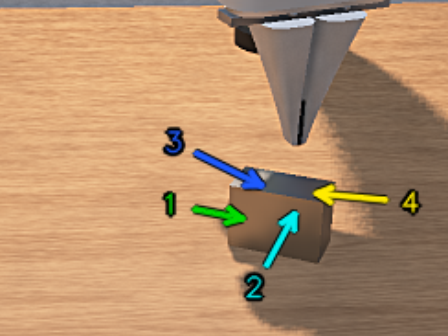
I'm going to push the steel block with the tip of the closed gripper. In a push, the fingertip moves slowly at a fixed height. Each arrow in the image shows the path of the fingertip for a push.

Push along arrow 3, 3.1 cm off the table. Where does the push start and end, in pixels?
From [196, 153] to [261, 185]

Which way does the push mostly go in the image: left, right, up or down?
right

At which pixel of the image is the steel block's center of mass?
[280, 213]

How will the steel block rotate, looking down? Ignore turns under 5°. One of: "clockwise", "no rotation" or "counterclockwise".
no rotation
